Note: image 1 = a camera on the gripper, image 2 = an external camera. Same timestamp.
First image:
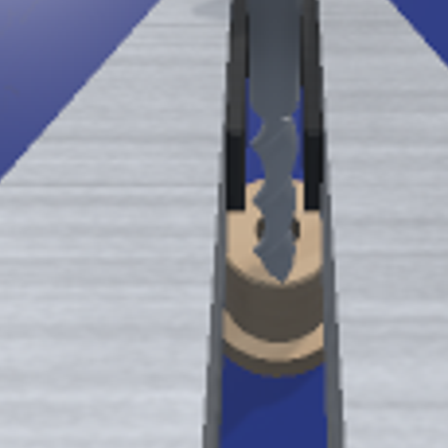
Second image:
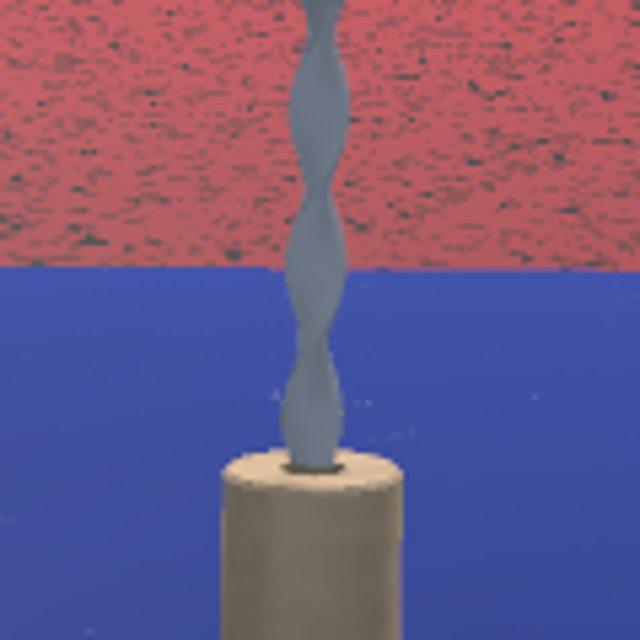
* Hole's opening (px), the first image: (277, 230)
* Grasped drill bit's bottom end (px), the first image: (274, 265)
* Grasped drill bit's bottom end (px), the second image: (310, 462)
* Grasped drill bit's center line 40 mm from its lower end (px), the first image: (274, 54)

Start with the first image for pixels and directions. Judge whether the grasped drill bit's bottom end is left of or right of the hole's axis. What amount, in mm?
Left, 0.4 mm
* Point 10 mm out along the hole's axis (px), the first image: (277, 187)
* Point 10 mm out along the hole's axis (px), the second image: (316, 329)

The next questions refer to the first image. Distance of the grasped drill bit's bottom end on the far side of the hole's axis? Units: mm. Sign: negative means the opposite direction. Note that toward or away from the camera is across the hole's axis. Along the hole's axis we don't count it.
-4.6

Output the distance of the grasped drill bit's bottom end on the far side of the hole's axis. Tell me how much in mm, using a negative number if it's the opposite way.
-4.6
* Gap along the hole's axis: 1.5 mm
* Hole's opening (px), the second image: (313, 468)
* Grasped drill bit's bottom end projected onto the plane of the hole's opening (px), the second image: (310, 483)
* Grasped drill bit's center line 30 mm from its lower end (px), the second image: (321, 33)

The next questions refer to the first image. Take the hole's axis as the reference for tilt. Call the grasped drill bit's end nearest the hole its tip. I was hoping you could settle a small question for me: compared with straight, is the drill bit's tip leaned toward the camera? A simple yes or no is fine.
Yes

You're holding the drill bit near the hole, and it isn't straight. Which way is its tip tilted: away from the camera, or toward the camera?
toward
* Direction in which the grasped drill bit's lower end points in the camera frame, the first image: [0.00, 0.56, 0.83]
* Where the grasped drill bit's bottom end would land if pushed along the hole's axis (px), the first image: (274, 271)

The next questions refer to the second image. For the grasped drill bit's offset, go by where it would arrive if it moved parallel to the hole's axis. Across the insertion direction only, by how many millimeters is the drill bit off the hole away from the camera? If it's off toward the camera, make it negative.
-4.7 mm

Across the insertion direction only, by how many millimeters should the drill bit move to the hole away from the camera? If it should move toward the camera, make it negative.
+4.7 mm

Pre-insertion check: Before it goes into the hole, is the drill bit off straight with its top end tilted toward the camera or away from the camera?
Its top end is tilted 2° away from the camera.
